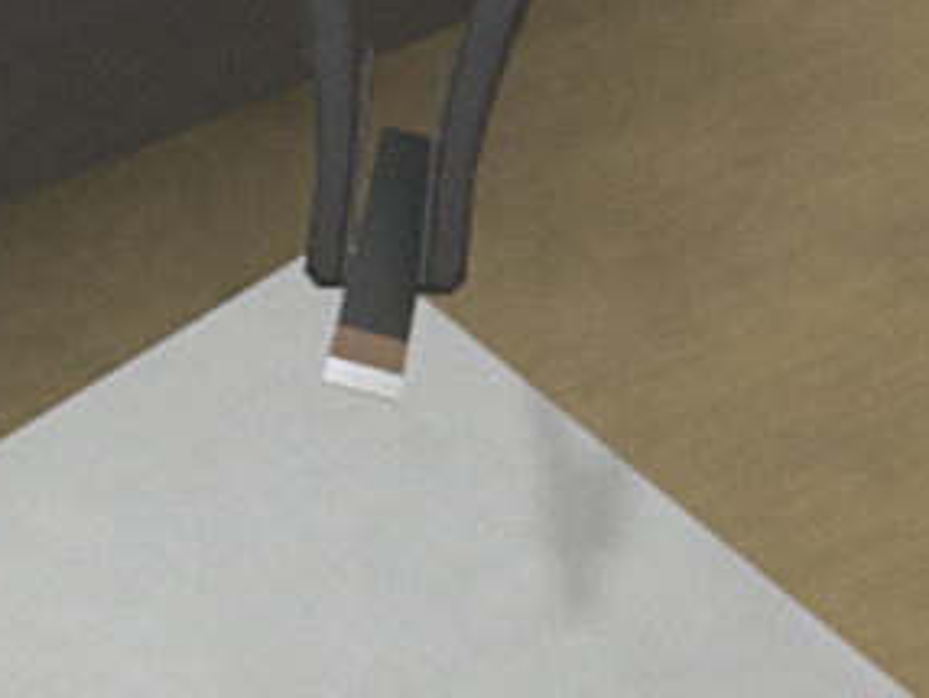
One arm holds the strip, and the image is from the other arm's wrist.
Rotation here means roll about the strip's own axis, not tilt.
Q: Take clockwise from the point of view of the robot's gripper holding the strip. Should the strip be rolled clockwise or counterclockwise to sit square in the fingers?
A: clockwise

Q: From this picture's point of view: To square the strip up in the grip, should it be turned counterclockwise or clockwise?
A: counterclockwise

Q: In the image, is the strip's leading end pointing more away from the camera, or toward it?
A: toward
